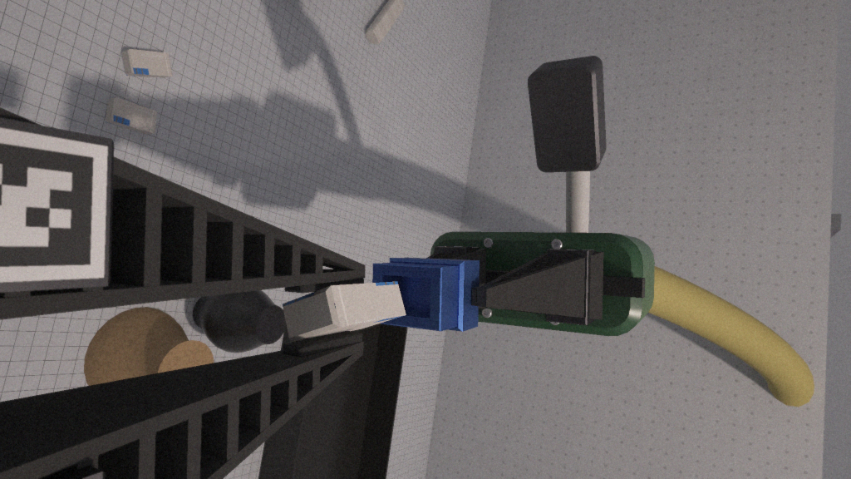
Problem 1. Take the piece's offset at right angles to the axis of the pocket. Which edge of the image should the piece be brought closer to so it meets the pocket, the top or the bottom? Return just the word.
top

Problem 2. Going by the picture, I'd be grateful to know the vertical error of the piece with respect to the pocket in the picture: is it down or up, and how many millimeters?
Down, 1.6 mm

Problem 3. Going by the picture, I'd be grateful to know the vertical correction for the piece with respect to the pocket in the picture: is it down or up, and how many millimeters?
Up, 1.6 mm

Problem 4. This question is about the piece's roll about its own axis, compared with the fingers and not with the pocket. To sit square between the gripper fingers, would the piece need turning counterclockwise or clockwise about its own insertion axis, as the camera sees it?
Clockwise

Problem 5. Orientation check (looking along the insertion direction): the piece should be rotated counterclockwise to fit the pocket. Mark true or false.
False

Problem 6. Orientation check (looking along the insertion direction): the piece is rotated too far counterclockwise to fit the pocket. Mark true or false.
True

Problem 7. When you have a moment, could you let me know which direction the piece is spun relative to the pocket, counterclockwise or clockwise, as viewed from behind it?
Counterclockwise

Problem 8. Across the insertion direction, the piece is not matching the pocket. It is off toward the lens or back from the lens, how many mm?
Toward the lens, 2.7 mm.
